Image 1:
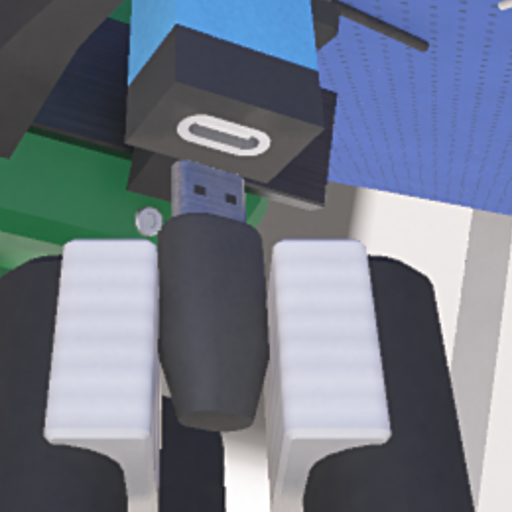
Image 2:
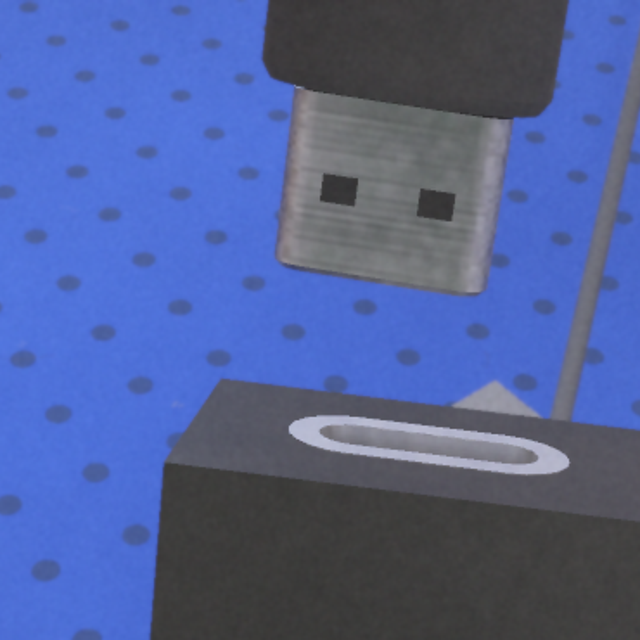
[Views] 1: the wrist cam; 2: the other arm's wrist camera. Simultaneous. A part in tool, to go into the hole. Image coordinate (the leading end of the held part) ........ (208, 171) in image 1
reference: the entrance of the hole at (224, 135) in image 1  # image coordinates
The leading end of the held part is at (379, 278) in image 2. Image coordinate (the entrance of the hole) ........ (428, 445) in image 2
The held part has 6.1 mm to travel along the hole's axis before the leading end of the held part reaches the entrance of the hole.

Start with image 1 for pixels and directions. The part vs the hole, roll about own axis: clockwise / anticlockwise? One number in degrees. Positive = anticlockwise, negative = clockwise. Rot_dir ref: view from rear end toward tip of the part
-2.8

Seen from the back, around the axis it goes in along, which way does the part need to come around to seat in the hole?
Counterclockwise

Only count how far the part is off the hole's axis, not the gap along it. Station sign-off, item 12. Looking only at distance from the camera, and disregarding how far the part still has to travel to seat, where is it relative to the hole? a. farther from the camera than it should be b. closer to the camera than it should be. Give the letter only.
b

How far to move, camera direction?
2.2 mm away from the camera.

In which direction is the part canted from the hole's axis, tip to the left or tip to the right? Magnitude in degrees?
left, 0.6 degrees

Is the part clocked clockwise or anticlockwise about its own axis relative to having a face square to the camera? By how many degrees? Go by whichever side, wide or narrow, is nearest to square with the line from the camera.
clockwise, 31.8 degrees

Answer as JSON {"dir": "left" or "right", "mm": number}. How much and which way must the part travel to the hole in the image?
{"dir": "right", "mm": 1.8}

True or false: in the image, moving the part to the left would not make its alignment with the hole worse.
False

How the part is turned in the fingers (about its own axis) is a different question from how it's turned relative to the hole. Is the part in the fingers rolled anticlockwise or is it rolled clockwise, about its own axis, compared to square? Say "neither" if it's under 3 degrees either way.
clockwise

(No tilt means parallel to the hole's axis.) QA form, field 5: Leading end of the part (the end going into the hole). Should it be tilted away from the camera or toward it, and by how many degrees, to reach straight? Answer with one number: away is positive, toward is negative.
1.9°
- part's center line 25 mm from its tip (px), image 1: (216, 419)
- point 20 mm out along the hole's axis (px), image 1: (229, 307)
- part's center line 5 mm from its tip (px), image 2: (397, 148)
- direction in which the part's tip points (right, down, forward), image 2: [-0.14, 0.95, 0.29]
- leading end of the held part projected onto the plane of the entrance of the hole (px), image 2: (362, 429)
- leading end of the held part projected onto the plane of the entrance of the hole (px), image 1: (207, 124)
